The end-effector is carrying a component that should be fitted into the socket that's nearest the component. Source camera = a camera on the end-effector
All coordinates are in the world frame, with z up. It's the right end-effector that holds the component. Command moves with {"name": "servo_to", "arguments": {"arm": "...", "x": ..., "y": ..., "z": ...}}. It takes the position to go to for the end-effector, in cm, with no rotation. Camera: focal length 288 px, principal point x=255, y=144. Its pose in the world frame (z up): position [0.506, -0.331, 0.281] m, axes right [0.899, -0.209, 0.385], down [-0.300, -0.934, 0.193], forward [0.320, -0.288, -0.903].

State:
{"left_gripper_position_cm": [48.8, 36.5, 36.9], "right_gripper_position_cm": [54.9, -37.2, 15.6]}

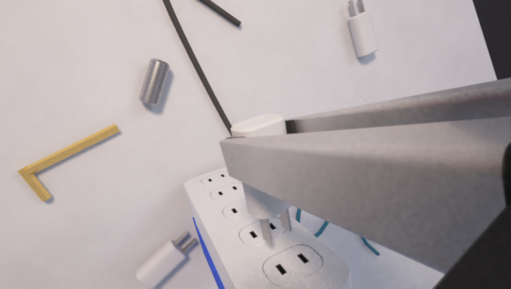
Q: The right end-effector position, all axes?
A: [54.9, -37.2, 15.6]

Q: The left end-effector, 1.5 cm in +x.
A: {"name": "servo_to", "arguments": {"arm": "left", "x": 50.3, "y": 36.5, "z": 36.9}}
